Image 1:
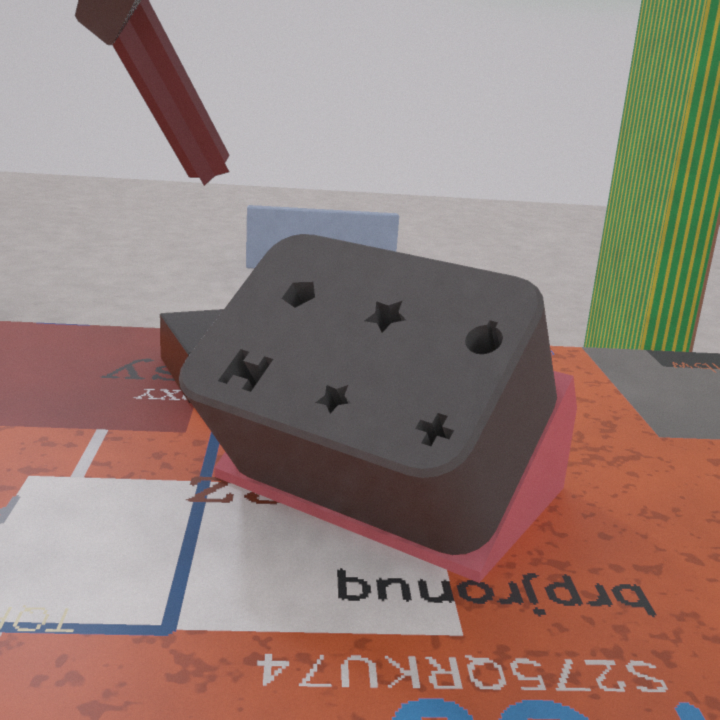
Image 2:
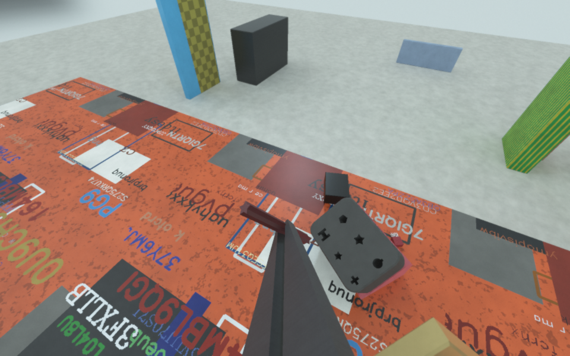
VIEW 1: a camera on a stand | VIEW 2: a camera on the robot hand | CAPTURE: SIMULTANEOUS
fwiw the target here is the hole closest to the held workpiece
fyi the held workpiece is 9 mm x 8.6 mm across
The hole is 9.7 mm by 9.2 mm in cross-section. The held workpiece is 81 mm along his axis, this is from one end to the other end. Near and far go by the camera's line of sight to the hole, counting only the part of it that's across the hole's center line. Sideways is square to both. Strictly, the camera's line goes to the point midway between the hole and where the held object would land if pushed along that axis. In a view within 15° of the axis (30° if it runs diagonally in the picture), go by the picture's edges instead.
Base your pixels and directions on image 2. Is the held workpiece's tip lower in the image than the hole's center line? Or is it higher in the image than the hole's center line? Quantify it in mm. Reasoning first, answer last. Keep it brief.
Tip at (307, 240), hole at (338, 255)
Gap along the axis ≈ 72.8 mm
Pushed straight in, it lands at (336, 252)
Its miss has a component of 2.5 px up in the image
Scale that way ≈ 0.94 px/mm
Offset = 2.5 / 0.94 = 2.7 mm
Answer: Higher, 2.7 mm
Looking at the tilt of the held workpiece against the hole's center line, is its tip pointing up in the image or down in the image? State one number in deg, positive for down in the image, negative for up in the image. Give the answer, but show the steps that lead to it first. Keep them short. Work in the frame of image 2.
Tip at (307, 240)
50 mm back along its center line: (273, 223)
If it were straight, that would be at (275, 226)
The difference has a component of 2.5 px up in the image
At about 1.47 px/mm, that's 2.5 / 1.47 = 1.7 mm
Its back end leans asin(1.7 / 50) = 2° that way, so its tip points down in the image
Answer: 2
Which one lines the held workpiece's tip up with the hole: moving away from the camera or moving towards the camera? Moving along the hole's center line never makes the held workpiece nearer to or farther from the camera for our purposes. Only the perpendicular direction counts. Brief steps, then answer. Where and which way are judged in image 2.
Image 2: tip at (307, 240), hole at (338, 255)
Image 1: tip at (211, 170), hole at (334, 397)
Let g be the gap along the axis, d the offset away from image 2's camera, and s the offset downward in image 2
s ≈ -2.7 mm
In image 2 it looks 28.0 mm out along the axis: 0.34 g + 0.94 d + 0.01 s = 28.0
In image 1 it looks 49.3 mm out along the axis: 0.64 g + 0.23 d - 0.73 s = 49.3
Solving: g = 72.7 mm, d = 3.5 mm
Answer: Towards
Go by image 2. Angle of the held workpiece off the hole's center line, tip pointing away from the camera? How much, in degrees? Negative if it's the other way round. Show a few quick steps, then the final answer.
If it were straight, the held workpiece would be seen about 28° from end-on
It's seen about 31° from end-on
Its back end leans 31 - 28 = 3° away from the camera, so its tip points towards the camera
Answer: -3
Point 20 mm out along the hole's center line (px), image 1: (310, 348)
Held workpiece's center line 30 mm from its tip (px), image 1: (134, 29)
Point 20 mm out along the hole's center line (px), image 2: (331, 253)
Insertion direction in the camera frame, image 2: [0.51, 0.39, 0.77]
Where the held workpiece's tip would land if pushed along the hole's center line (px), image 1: (321, 392)
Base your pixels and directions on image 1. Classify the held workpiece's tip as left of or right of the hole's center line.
Left
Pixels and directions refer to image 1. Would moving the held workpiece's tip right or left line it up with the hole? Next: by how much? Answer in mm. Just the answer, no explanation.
Right, 2.3 mm
